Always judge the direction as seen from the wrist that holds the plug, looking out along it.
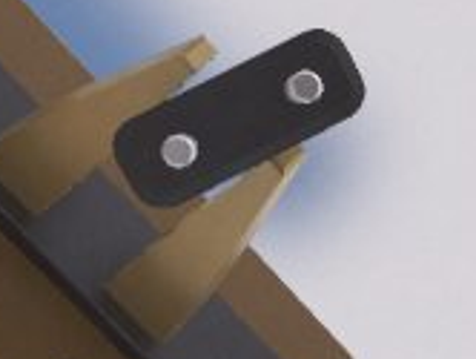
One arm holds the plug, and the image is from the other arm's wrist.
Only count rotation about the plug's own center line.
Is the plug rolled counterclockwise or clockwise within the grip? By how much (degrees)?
Counterclockwise, 13 degrees
